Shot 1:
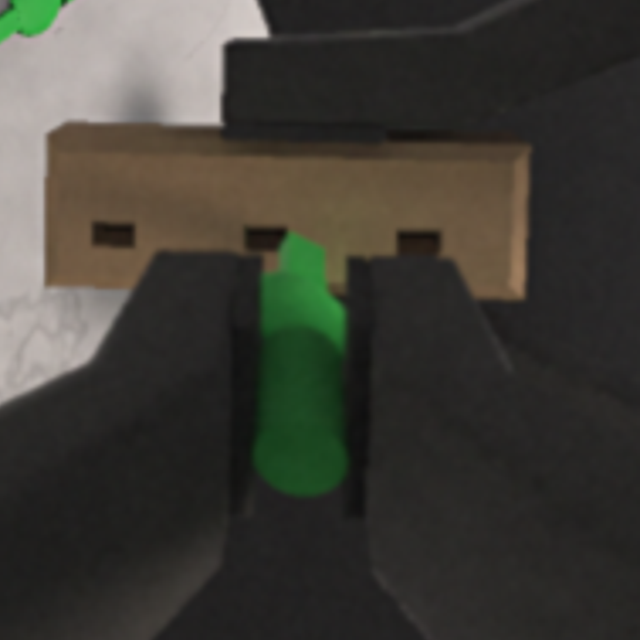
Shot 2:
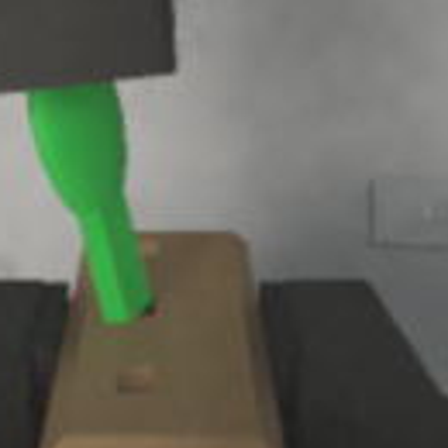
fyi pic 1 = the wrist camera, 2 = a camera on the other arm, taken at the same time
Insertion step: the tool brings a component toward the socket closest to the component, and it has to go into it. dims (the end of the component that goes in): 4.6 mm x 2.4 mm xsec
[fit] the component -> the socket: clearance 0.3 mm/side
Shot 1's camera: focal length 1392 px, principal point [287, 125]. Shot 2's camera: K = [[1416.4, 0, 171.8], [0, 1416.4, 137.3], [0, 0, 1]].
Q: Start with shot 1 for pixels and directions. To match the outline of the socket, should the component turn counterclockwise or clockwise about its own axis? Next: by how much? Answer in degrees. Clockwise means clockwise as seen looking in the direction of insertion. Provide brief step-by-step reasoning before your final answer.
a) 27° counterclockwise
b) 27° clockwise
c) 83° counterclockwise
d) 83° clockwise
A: Across its tip, its midline runs from [285, 239] to [320, 256]
Matched to the socket, that would run from [282, 247] to [322, 248]
So it's rolled about 27° clockwise
Final answer: a
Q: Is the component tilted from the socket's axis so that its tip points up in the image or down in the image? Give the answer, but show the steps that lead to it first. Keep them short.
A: Tip at [302, 247]
30 mm back along its center line: [301, 381]
If it were straight, that would be at [300, 309]
The difference has a component of 74.0 px down in the image
At about 10.52 px/mm, that's 74.0 / 10.52 = 7.0 mm
Its tail end leans asin(7.0 / 30) = 13° that way, so its tip points up in the image
Final answer: up
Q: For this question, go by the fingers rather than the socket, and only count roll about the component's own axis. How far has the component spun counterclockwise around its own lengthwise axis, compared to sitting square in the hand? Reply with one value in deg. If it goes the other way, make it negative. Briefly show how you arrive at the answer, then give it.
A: Across its tip, its midline runs from [285, 239] to [320, 256]
Square in the fingers, that would run from [282, 247] to [322, 248]
So it's rolled about 28° clockwise
Final answer: -28
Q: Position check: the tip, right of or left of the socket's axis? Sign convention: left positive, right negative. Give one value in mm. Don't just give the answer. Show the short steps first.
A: Tip at [302, 247], socket at [265, 238]
Gap along the axis ≈ 0.8 mm
Pushed straight in, it lands at [302, 246]
Its miss has a component of 36.7 px right
Scale that way ≈ 8.7 px/mm
Offset = 36.7 / 8.7 = 4.2 mm
Final answer: -4.2
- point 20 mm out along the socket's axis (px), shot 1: [259, 275]
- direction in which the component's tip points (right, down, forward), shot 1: [0.01, -0.33, 0.94]
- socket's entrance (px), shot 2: [139, 305]
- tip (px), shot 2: [129, 312]
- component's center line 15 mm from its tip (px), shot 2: [87, 152]
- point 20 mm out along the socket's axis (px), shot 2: [138, 90]
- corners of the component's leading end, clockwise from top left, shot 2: [105, 323], [130, 302], [152, 301], [128, 322]
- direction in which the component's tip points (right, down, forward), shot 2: [0.23, 0.95, 0.22]
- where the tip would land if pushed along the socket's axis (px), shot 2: [129, 321]
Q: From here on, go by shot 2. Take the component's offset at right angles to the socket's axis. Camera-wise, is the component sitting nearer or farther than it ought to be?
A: nearer
